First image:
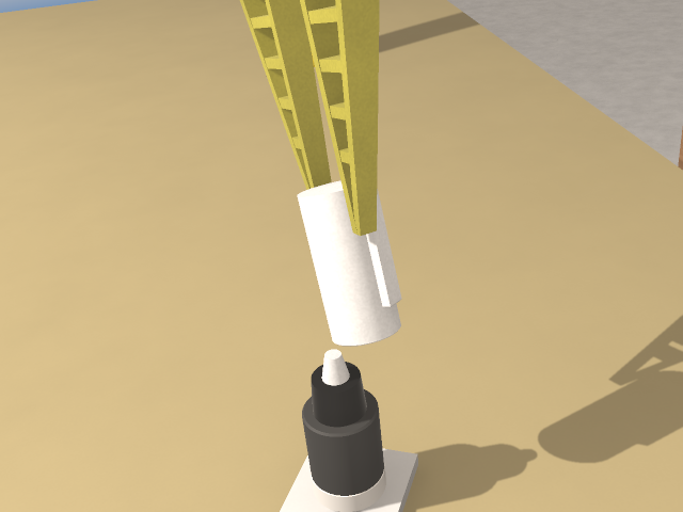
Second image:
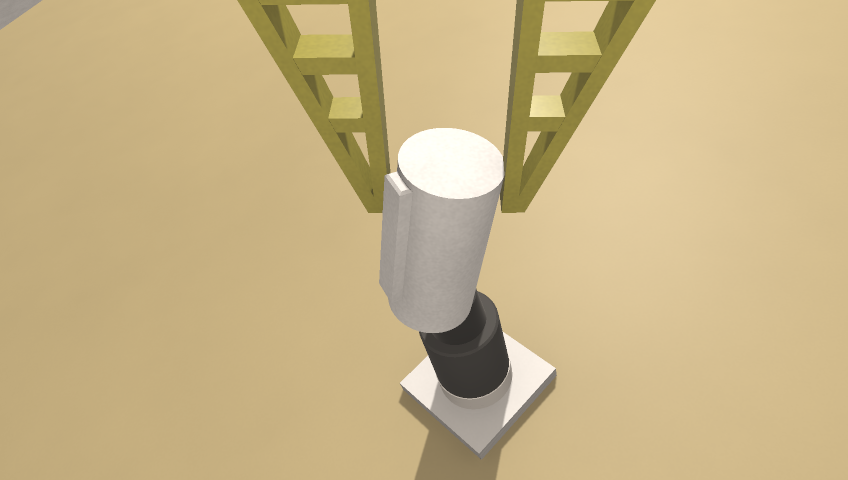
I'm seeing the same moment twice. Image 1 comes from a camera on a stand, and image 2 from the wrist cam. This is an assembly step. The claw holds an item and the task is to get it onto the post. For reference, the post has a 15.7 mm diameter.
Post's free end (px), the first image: (332, 354)
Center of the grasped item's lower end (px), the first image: (366, 332)
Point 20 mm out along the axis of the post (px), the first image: (325, 293)
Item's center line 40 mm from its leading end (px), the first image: (334, 192)
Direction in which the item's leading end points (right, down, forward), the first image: [0.22, 0.95, 0.21]
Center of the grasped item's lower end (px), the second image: (430, 298)
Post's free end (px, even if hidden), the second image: (443, 276)
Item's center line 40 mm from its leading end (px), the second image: (450, 167)
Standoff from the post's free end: 0.0047 m
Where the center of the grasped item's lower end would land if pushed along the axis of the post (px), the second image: (434, 309)
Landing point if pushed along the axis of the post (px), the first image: (368, 346)
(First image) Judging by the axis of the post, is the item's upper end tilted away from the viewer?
Yes
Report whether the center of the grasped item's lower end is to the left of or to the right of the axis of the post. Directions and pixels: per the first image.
Right
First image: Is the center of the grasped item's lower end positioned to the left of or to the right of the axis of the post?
Right
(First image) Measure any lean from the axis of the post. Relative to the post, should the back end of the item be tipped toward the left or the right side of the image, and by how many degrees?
Toward the right side, 7 degrees
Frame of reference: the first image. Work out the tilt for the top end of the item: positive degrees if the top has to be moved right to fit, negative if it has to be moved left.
+7°
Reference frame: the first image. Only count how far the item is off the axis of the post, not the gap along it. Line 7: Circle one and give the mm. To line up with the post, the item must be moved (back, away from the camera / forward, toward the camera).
Forward, toward the camera, 1.9 mm
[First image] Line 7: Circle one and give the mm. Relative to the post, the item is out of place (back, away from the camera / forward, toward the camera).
Back, away from the camera, 1.9 mm
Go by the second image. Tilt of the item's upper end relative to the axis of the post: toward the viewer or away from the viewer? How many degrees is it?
Toward, 5°
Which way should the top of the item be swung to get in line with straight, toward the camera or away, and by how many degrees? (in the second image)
Away from the camera, 5°
